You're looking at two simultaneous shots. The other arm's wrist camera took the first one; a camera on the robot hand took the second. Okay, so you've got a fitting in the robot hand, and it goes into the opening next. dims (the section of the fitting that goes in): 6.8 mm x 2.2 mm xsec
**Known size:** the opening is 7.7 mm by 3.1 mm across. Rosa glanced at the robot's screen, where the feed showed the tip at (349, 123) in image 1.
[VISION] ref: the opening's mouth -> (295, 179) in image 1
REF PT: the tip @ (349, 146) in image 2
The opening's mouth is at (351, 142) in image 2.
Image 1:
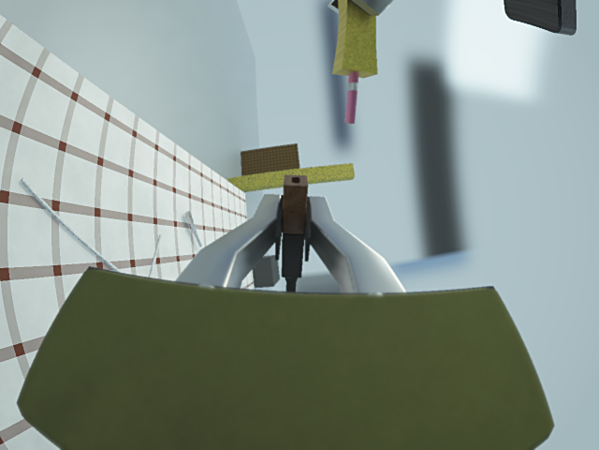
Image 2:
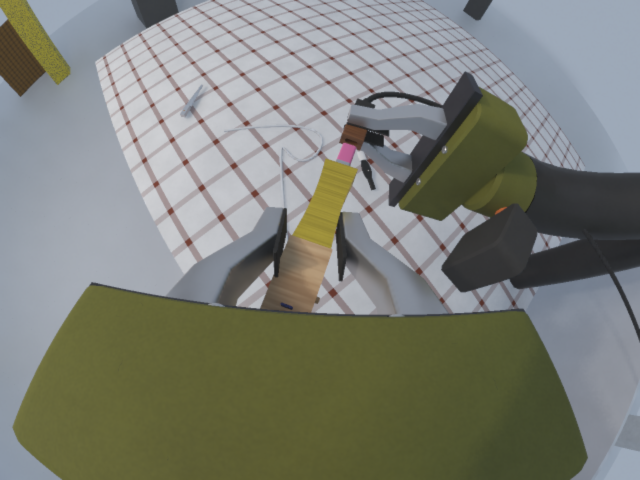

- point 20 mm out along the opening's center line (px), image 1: (298, 125)
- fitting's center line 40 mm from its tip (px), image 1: (356, 16)
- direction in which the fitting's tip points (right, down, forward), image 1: [-0.05, 0.89, 0.46]

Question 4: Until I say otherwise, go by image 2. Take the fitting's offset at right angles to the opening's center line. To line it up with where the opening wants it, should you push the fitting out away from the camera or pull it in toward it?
Push out

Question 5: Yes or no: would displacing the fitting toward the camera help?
No

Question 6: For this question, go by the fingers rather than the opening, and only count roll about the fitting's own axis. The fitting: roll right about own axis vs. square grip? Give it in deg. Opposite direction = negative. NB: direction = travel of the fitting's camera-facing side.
+2
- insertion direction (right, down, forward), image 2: [0.31, -0.85, 0.42]
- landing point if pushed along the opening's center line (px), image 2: (359, 119)
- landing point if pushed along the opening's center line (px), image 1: (343, 182)
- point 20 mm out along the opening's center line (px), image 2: (342, 165)
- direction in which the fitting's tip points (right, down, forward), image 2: [0.31, -0.85, 0.42]

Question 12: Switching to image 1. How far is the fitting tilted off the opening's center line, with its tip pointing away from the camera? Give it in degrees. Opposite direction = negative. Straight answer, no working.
0

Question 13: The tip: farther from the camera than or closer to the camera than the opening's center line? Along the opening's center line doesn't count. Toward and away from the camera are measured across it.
farther
